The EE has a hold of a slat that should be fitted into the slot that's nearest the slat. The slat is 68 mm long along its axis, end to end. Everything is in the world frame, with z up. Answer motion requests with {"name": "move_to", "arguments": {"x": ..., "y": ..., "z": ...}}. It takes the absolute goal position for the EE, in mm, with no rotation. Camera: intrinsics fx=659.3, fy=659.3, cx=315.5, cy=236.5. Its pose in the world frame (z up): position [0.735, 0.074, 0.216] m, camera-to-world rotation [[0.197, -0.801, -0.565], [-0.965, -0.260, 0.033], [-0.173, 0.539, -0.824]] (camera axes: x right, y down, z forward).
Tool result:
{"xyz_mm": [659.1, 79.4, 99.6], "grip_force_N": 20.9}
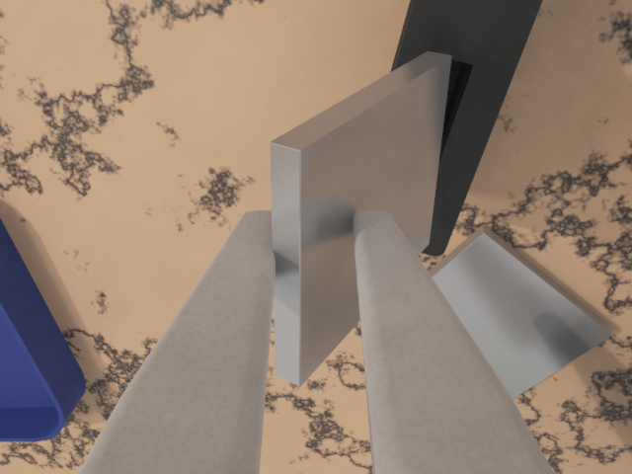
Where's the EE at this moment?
[659.1, 79.4, 99.6]
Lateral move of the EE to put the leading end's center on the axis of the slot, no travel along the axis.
{"name": "move_to", "arguments": {"x": 654.2, "y": 78.6, "z": 99.6}}
